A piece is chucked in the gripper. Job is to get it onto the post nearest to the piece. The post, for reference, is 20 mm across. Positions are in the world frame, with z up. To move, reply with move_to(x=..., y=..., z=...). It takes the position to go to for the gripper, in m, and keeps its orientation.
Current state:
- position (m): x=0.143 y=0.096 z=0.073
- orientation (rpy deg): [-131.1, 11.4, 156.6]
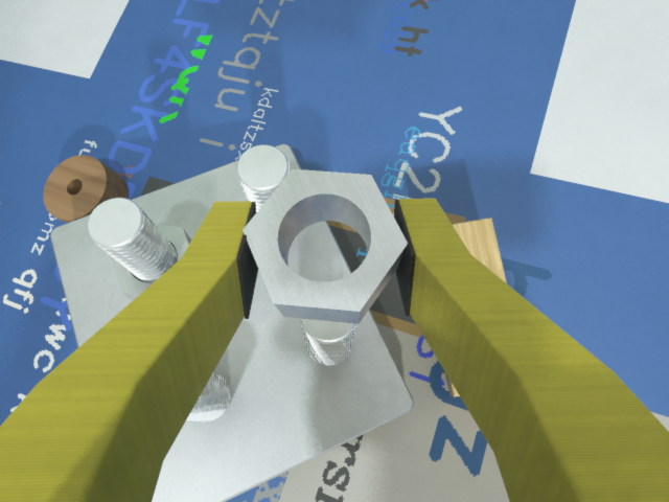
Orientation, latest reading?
[-131.1, 11.4, 156.6]
